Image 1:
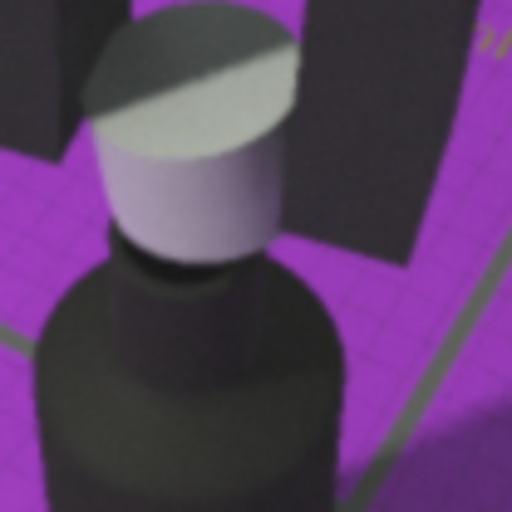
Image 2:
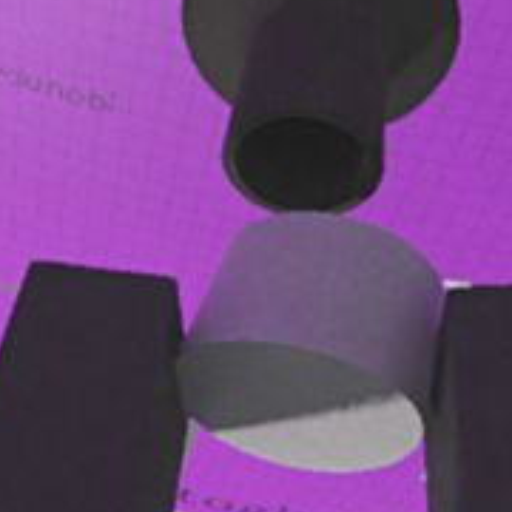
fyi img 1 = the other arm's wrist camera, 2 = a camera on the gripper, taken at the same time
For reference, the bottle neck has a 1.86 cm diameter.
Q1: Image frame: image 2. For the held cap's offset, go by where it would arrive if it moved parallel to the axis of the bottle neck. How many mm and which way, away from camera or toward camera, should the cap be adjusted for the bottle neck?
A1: 2.9 mm toward the camera.
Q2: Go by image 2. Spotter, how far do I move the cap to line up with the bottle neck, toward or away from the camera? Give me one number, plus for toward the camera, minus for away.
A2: +2.9 mm
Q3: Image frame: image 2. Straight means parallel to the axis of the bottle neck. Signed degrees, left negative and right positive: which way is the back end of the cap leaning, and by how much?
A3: -9°
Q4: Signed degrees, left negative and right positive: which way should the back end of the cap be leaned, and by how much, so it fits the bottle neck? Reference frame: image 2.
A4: +9°
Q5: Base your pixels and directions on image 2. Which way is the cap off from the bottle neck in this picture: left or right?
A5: right
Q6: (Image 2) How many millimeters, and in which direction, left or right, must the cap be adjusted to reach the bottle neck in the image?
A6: 4.5 mm, left
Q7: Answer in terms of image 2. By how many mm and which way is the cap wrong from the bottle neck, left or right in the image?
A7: 4.5 mm right
